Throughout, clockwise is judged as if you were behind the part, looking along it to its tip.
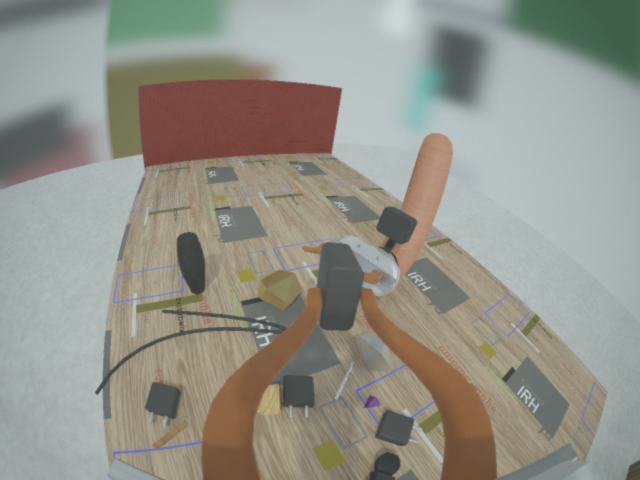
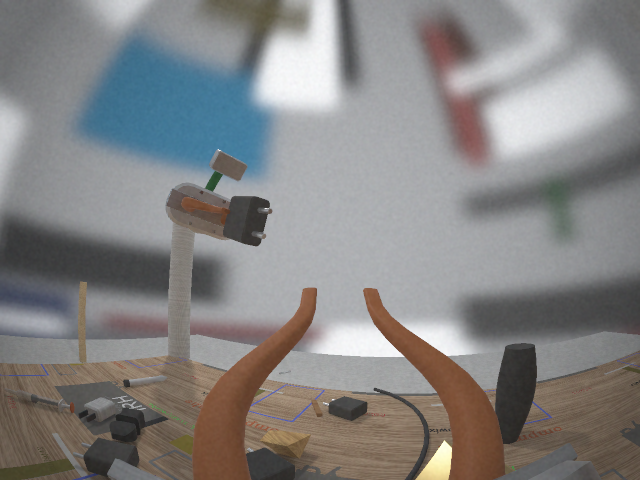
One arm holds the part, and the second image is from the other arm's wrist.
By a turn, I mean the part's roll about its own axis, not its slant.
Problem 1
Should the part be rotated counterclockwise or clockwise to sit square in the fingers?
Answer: Counterclockwise
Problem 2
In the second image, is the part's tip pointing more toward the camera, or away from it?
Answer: Toward
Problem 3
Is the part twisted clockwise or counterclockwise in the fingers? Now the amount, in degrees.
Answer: 6 deg clockwise
